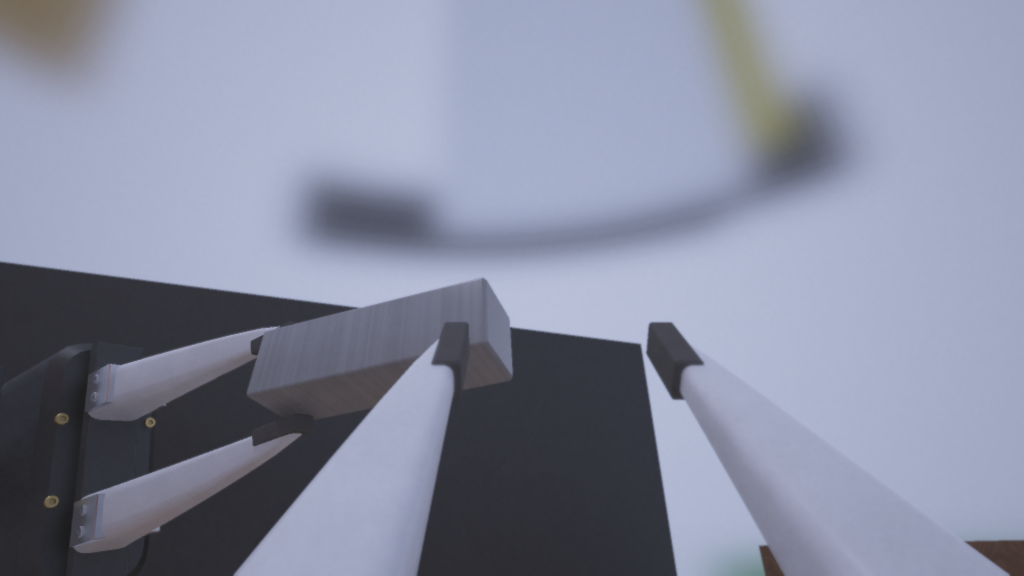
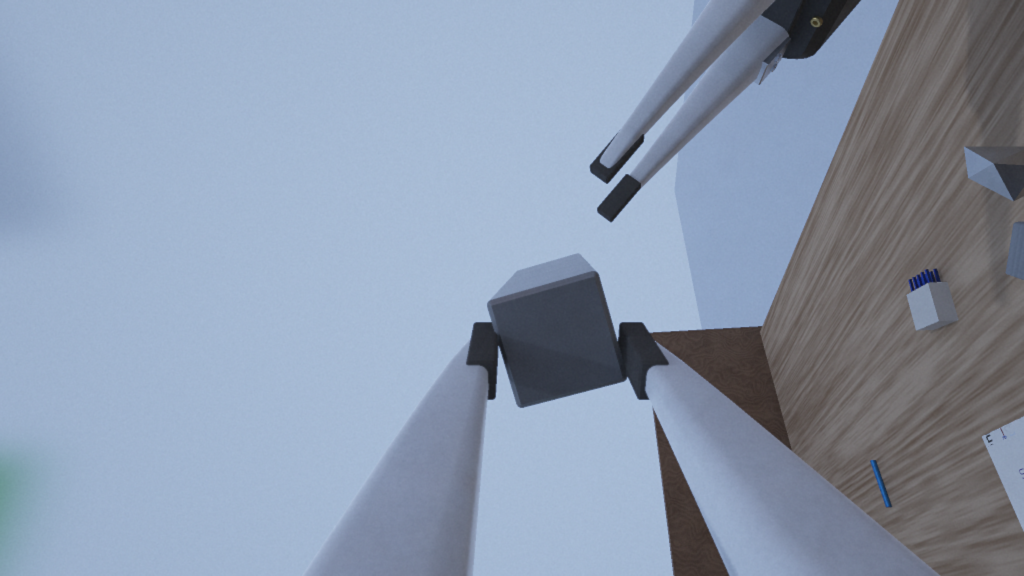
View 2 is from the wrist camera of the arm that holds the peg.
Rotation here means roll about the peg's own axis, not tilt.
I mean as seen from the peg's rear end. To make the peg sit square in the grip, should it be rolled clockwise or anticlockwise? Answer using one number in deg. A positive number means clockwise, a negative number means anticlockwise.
16
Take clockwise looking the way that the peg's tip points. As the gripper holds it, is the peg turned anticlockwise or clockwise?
anticlockwise
